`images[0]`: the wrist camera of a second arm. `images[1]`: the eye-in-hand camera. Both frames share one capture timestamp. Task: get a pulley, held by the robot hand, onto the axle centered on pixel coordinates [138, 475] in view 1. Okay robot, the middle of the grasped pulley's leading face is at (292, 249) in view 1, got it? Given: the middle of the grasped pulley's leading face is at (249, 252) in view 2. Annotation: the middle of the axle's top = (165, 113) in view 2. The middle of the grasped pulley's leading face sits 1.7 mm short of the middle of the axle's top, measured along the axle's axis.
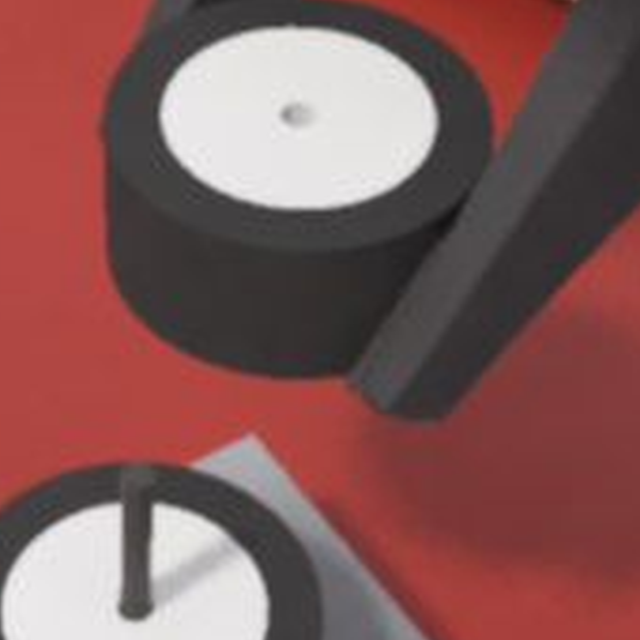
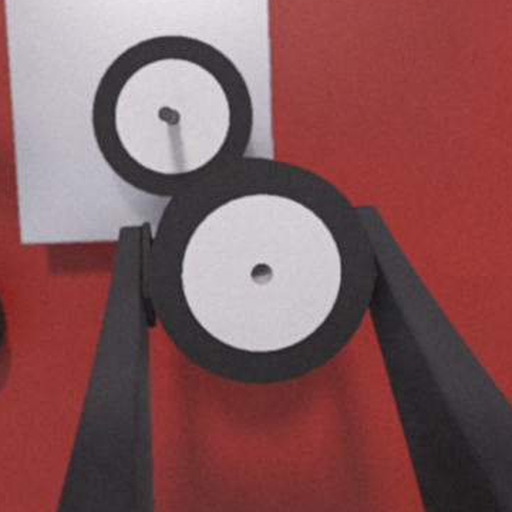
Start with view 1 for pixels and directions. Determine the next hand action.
Shift the pulley 13.1 mm left and 27.6 mm closer to the camera. Then push it straight on.
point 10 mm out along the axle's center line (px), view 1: (140, 402)
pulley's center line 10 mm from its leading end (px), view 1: (296, 173)
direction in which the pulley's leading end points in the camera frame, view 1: [-0.04, 0.72, 0.70]
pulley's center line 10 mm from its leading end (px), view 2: (256, 263)
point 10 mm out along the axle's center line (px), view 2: (161, 111)
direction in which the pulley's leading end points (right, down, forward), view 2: [-0.03, -0.08, 1.00]
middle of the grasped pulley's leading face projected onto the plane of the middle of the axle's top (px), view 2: (248, 250)
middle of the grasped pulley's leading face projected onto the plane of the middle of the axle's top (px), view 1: (291, 262)
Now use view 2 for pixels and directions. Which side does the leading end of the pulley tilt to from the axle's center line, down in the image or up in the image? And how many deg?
0°
